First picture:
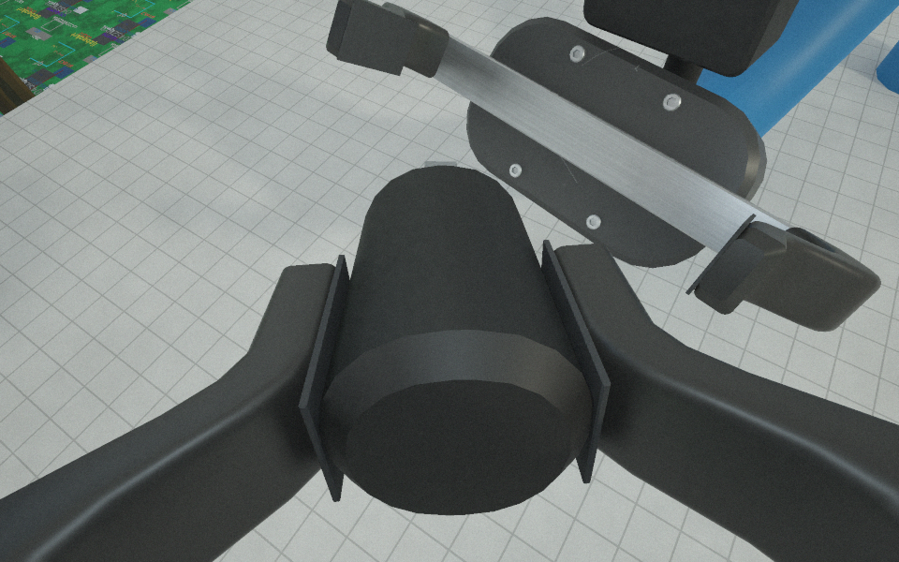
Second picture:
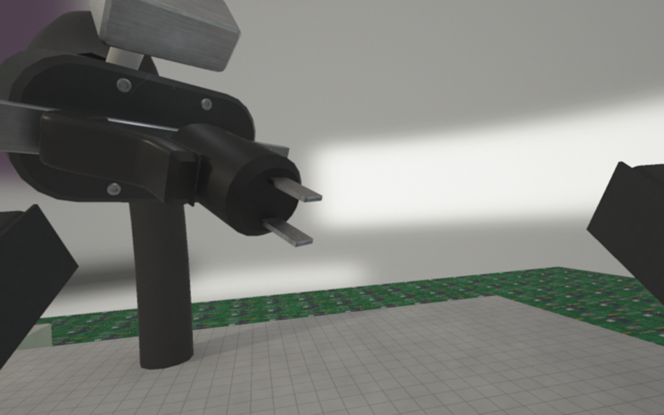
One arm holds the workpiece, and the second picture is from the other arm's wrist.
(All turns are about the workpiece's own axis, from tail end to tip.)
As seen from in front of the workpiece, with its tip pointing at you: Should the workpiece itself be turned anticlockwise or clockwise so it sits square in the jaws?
clockwise
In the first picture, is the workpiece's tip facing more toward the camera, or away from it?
away
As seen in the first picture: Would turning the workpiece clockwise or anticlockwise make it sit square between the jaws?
anticlockwise
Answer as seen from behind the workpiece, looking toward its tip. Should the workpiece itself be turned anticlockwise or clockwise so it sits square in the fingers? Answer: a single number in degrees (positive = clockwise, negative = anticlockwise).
-5
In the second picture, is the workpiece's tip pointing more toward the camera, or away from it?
toward
